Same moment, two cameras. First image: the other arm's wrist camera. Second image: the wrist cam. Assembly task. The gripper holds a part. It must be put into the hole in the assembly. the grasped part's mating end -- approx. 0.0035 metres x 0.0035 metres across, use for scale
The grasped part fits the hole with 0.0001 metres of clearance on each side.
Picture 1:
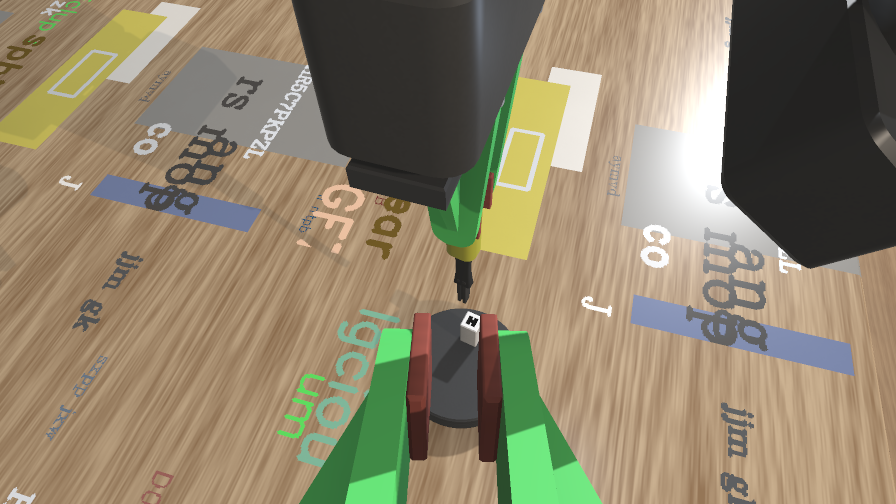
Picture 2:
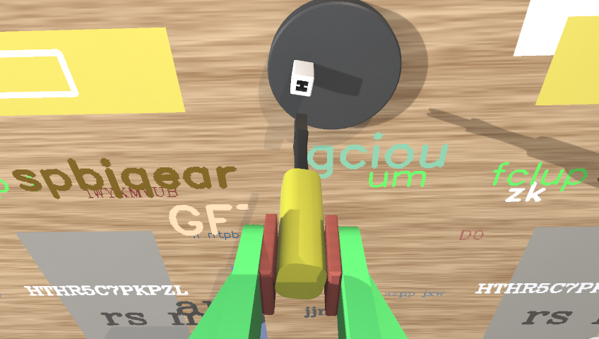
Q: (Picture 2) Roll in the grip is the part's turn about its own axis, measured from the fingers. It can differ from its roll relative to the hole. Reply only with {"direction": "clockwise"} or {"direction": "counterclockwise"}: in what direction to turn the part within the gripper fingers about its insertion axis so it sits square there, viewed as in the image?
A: {"direction": "counterclockwise"}
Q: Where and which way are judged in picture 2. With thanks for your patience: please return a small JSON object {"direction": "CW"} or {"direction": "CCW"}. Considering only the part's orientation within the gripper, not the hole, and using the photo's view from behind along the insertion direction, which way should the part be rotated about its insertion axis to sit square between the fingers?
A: {"direction": "CCW"}
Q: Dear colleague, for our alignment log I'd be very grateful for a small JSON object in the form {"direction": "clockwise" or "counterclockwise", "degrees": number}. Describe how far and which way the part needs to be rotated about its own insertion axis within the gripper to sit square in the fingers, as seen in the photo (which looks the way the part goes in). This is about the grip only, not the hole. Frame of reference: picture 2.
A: {"direction": "counterclockwise", "degrees": 9.4}
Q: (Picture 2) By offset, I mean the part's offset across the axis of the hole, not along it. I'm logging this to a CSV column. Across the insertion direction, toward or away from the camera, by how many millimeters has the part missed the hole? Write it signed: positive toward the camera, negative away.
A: -3.8
